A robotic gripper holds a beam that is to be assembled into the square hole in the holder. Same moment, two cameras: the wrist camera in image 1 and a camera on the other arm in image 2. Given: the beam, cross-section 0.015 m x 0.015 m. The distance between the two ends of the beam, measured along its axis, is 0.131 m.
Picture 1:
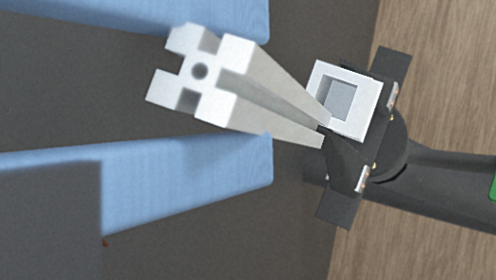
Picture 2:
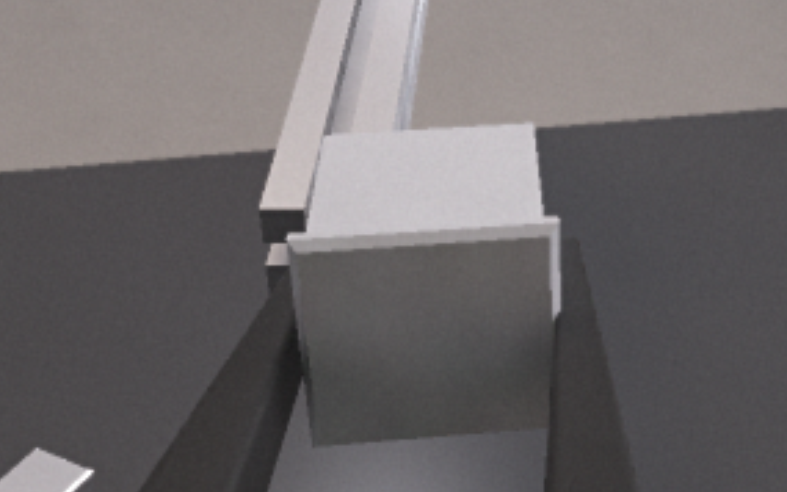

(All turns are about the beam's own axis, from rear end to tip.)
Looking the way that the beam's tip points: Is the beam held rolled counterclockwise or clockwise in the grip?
Clockwise
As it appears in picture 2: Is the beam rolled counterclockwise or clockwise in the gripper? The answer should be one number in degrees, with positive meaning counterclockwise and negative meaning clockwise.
19.9
